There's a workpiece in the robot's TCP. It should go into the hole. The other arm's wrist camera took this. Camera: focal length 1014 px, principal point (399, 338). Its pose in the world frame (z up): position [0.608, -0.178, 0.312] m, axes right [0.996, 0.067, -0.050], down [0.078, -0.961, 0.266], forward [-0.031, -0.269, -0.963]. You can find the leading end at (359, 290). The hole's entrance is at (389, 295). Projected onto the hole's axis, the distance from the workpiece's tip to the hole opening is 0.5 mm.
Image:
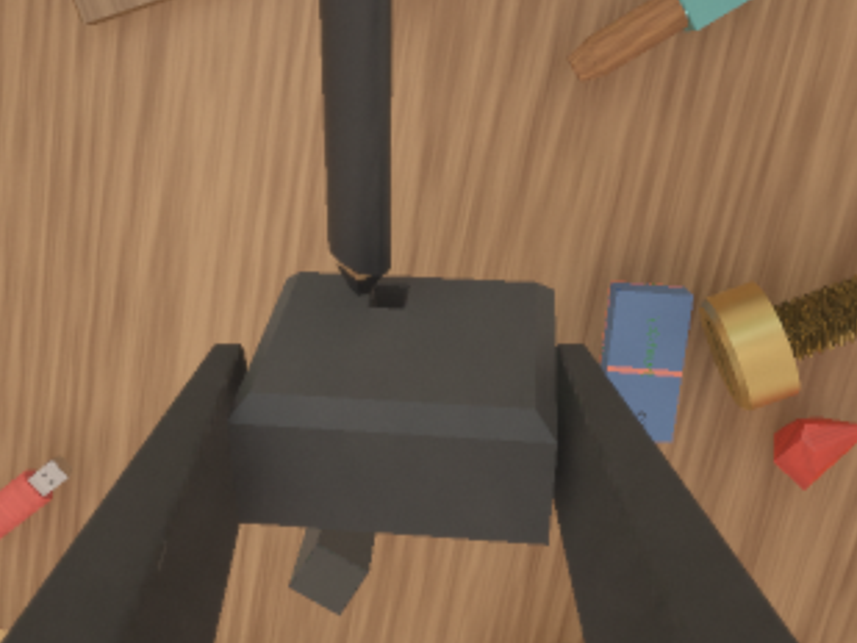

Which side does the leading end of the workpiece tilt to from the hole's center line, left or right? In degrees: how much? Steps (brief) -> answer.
Leading end at (359, 290)
30 mm back along its center line: (355, 38)
If it were straight, that would be at (348, 34)
The difference has a component of 7.0 px right
At about 9.94 px/mm, that's 7.0 / 9.94 = 0.7 mm
Its back end leans asin(0.7 / 30) = 1° that way, so its leading end points left
Answer: 1° left
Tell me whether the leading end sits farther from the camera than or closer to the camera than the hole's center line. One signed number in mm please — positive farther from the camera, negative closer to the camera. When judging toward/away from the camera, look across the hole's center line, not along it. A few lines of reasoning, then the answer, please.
Leading end at (359, 290), hole at (389, 295)
Gap along the axis ≈ 0.5 mm
Pushed straight in, it lands at (359, 294)
Its miss has a component of 1.7 px farther from the camera
Scale that way ≈ 4.32 px/mm
Offset = 1.7 / 4.32 = 0.4 mm
Answer: +0.4
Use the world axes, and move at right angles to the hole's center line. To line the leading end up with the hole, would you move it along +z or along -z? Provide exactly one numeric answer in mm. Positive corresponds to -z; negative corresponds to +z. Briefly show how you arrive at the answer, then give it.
Move right ≈ 3.5 mm, along [0.99, 0.09, -0.08]
Move farther from the camera ≈ -0.4 mm, along [-0.11, 0.29, -0.95]
z: 3.5 × -0.08 + -0.4 × -0.95 = 0.1 mm
Answer: -0.1
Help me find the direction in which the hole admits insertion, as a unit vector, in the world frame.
[0.07, -0.95, -0.30]
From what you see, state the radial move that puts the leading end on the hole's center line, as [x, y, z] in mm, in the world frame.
[3.5, 0.2, 0.1]
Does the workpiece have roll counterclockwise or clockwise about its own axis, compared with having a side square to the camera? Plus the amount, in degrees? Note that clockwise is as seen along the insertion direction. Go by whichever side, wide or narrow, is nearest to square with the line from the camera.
Can't tell exactly from this view: probably between 26° counterclockwise and 58° counterclockwise. I'd look again from closer, or from another side.
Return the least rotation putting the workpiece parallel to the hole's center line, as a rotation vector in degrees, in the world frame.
[-2, -1, 1]
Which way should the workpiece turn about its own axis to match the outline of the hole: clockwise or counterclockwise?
Clockwise
